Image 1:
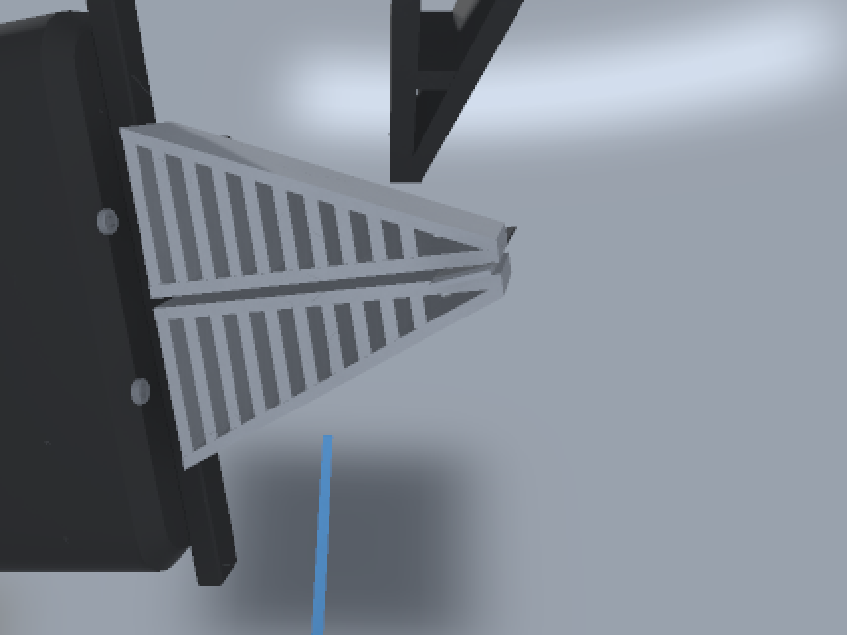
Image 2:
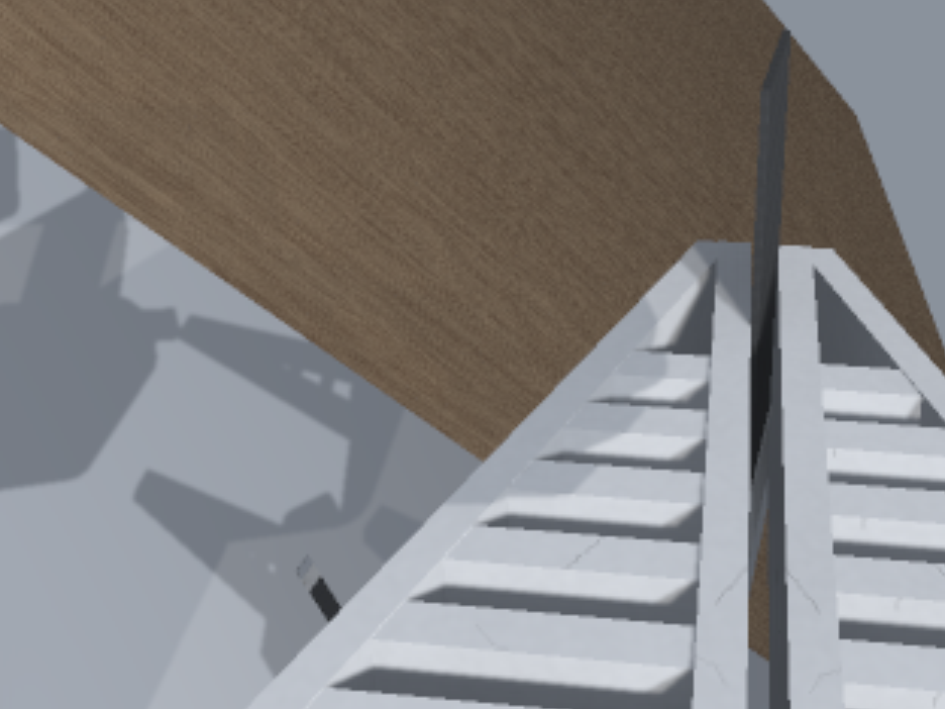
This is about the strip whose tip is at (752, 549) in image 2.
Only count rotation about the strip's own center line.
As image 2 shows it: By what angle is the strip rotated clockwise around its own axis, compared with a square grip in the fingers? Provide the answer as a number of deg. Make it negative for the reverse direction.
8
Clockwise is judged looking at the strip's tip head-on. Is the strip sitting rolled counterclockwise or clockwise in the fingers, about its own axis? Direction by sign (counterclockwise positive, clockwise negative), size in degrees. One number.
8
